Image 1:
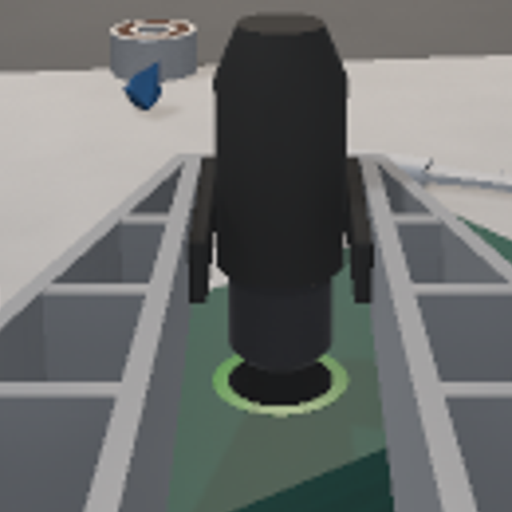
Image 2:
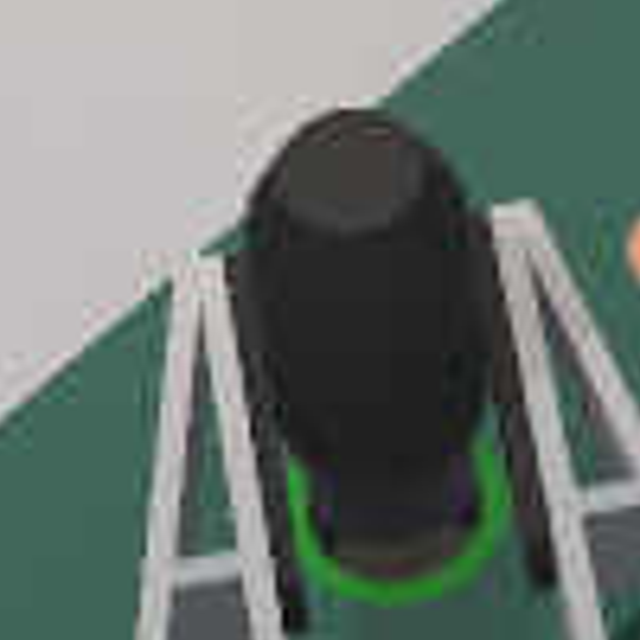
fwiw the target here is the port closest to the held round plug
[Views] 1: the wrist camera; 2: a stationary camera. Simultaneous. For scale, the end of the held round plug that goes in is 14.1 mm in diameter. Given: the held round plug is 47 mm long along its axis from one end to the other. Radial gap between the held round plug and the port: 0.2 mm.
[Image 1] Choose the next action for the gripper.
It's lined up and straight, so guide it straight in.
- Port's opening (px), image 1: x=280, y=379
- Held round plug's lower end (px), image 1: x=280, y=354
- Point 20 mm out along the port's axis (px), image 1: x=279, y=244
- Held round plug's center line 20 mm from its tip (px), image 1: x=280, y=218
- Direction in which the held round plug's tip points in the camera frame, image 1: [0.00, 0.96, 0.27]
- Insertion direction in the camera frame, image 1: [0.01, 0.96, 0.27]
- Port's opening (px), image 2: x=395, y=505
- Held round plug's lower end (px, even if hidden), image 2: x=392, y=482
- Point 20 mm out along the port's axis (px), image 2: x=376, y=379
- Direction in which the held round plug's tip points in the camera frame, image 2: [0.01, 0.60, 0.80]
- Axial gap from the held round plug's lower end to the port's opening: 3.8 mm
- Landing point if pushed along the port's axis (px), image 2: x=395, y=505
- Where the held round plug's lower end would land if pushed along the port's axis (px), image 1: x=280, y=379
